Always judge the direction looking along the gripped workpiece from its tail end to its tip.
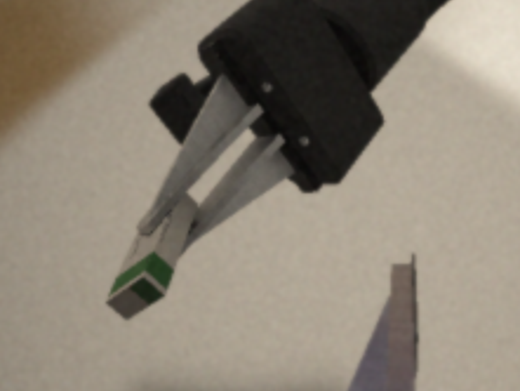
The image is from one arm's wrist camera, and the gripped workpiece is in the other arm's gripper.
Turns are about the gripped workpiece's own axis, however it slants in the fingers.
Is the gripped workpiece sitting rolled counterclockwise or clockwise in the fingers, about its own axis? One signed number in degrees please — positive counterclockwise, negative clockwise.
-5
